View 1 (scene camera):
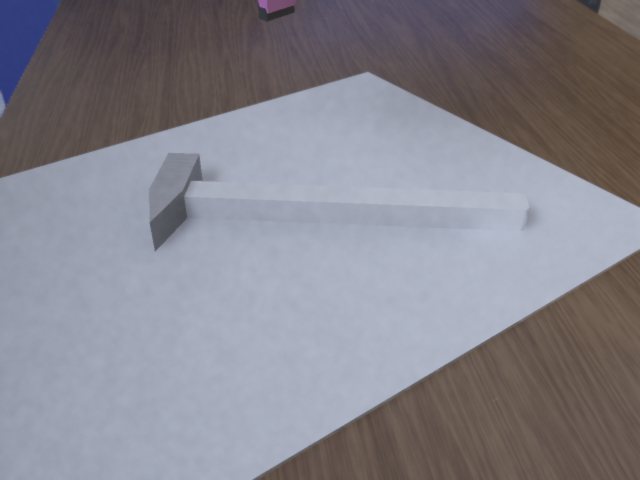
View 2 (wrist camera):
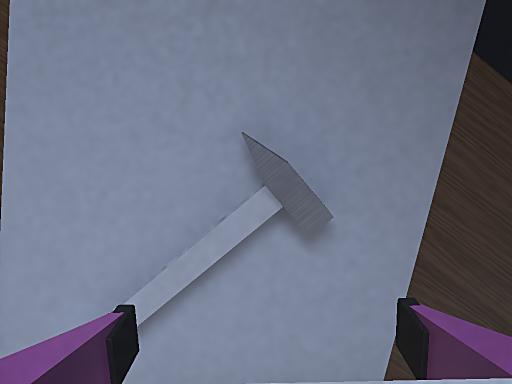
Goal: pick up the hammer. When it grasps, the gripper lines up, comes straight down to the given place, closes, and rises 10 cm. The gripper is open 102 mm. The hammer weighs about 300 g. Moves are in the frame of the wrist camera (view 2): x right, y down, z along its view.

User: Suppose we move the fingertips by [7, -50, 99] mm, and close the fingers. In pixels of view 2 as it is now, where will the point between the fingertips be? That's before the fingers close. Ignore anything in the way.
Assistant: [272, 196]

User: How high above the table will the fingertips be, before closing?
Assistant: 31 mm

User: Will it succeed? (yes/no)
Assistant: no

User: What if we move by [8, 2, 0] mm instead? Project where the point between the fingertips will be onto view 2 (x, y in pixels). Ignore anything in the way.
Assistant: [287, 329]

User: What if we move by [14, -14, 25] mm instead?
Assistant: [293, 275]

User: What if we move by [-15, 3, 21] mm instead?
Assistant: [231, 315]

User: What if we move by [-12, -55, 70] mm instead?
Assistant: [242, 188]

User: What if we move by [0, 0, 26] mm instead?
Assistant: [265, 304]

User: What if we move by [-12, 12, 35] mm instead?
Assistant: [239, 323]

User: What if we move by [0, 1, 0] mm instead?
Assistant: [266, 326]
